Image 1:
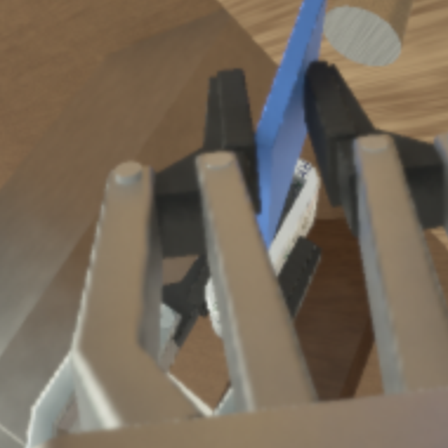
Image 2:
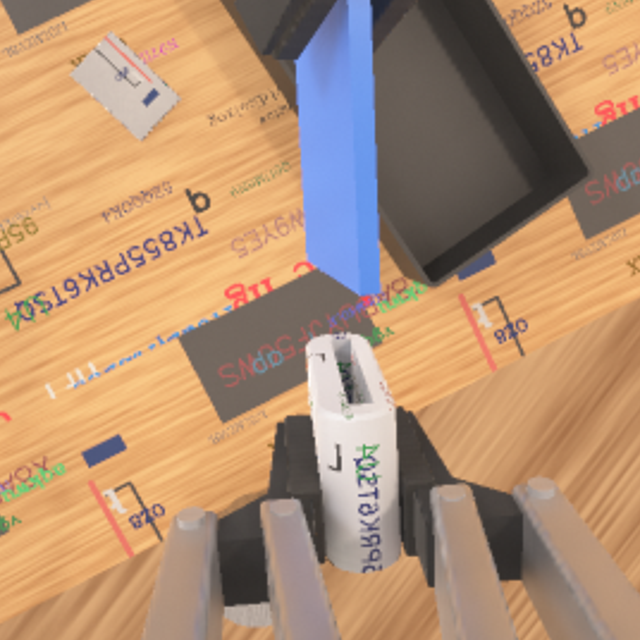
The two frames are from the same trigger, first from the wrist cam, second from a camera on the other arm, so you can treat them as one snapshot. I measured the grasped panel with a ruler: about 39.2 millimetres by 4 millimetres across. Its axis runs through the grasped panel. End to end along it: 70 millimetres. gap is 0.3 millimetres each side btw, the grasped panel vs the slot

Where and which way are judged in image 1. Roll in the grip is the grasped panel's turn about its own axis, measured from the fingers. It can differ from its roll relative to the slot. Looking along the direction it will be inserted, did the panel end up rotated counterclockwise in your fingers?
No

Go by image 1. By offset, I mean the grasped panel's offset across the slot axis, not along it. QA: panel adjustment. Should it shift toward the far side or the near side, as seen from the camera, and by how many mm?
Near side, 7.3 mm

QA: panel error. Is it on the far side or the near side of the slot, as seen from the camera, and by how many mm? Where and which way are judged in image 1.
Far side, 7.3 mm

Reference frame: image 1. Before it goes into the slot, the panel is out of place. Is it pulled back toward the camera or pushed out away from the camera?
Pushed out

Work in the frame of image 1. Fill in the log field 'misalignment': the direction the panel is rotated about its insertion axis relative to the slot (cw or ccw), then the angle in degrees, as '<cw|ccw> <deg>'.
ccw 11

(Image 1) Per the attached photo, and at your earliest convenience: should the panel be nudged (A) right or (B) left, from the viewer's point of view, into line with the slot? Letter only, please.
B

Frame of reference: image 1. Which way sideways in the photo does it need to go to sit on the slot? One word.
left
